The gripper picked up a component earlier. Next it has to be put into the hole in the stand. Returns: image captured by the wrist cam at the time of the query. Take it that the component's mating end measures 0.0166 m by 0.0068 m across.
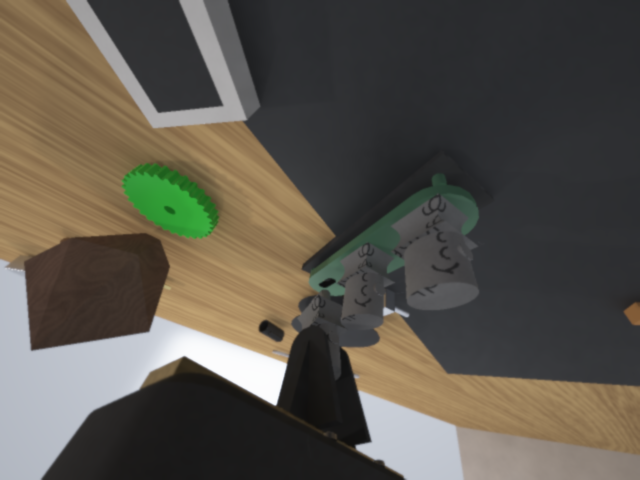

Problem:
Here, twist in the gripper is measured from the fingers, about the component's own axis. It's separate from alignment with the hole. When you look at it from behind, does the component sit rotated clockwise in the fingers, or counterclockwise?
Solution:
counterclockwise
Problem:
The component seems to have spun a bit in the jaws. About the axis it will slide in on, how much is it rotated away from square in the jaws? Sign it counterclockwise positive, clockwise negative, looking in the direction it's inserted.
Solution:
24°
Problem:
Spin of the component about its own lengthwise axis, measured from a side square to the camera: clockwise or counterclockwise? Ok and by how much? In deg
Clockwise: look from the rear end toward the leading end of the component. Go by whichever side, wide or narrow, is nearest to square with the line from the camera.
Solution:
32° clockwise
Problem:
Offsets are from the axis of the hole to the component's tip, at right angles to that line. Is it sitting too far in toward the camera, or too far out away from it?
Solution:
Too far in toward the camera
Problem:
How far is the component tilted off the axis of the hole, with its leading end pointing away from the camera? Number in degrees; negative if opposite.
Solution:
18
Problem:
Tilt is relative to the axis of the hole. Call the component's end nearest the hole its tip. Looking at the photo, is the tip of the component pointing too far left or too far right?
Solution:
It's pointing too far left.
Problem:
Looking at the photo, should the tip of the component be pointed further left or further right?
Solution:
It should be pointed further right.
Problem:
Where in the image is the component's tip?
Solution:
(320, 297)
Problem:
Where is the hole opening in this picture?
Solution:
(327, 283)
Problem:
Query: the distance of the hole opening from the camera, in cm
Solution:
15.6 cm
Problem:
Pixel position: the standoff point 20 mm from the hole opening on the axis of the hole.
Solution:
(322, 310)
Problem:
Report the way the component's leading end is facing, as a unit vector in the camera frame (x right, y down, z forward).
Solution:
[0.00, -0.55, 0.83]
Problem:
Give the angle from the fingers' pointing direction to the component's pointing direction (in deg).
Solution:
0
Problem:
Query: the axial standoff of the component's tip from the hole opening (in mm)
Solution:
13.3
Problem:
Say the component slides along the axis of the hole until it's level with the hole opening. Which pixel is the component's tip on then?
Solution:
(324, 279)
